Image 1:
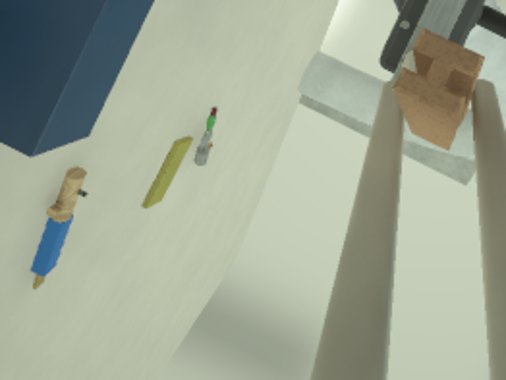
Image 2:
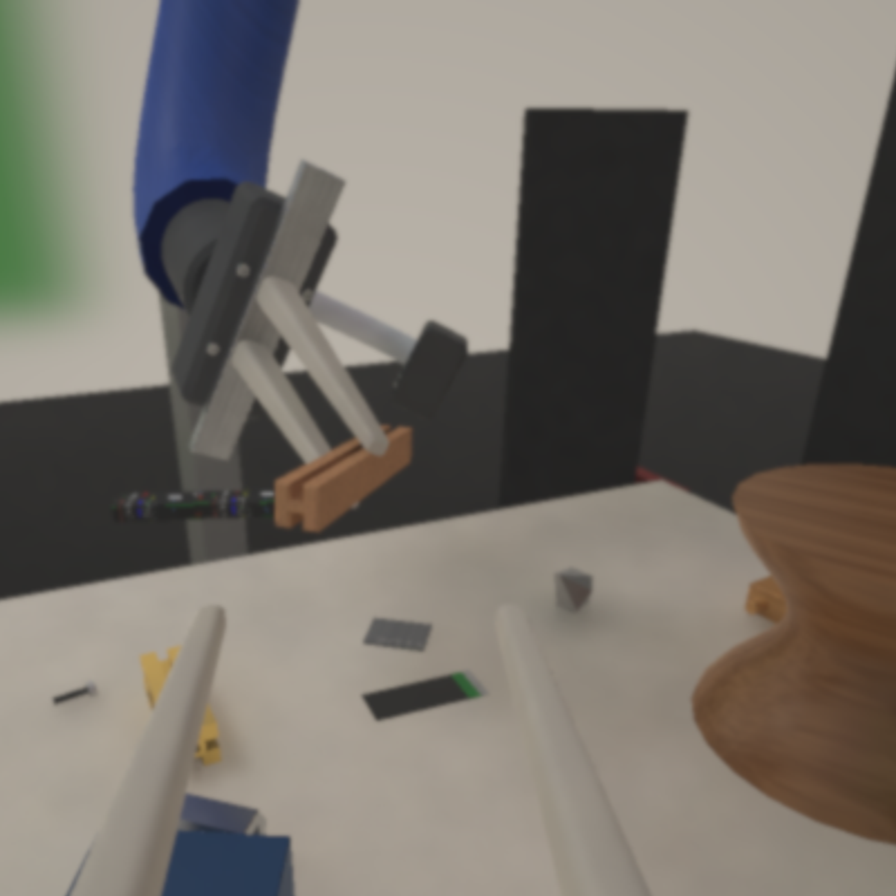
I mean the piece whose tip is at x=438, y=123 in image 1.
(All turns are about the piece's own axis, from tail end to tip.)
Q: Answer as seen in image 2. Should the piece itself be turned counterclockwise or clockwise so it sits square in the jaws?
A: clockwise
